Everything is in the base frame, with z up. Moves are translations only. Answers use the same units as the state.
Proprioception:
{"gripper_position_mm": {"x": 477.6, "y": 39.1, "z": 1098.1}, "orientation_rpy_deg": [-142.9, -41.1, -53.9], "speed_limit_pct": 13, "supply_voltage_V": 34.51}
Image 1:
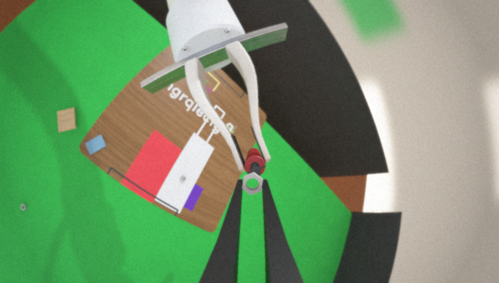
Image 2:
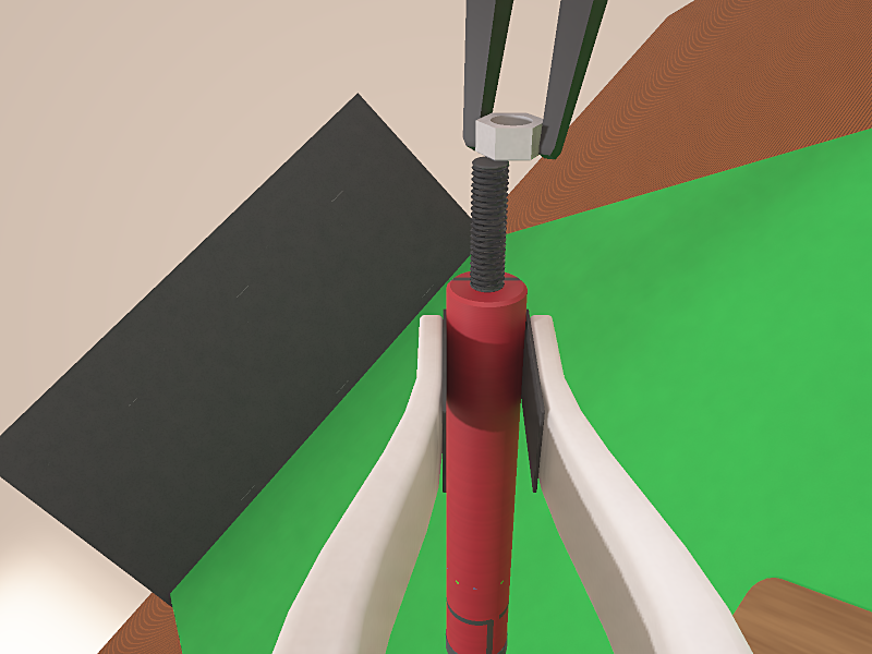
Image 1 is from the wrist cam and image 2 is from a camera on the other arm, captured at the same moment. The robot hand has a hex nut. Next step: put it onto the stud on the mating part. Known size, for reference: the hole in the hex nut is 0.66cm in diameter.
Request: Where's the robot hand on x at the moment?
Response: 477.6 mm
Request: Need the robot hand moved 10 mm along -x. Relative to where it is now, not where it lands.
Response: {"x": -10.0, "y": 0.0, "z": 0.0}
